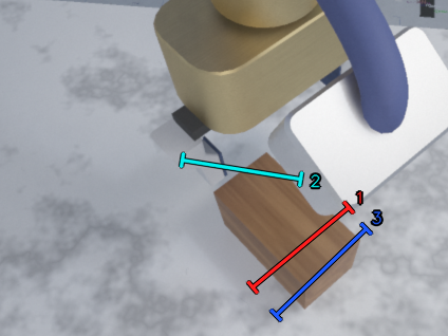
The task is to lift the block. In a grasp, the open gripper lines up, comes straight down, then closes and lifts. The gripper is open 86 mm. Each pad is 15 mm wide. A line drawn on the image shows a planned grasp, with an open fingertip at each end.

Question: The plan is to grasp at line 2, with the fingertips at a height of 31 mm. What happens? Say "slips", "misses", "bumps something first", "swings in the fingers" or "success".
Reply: slips
